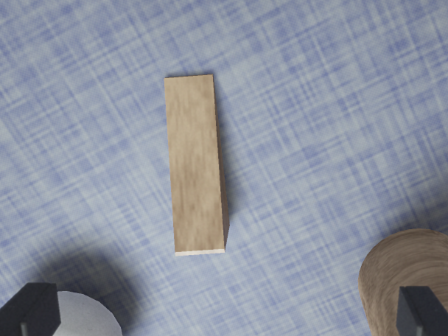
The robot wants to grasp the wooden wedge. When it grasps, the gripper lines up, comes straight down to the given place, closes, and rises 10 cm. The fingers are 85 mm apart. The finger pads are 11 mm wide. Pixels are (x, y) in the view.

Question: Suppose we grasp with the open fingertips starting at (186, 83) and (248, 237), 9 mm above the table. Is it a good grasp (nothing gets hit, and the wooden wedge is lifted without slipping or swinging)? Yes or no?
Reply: No
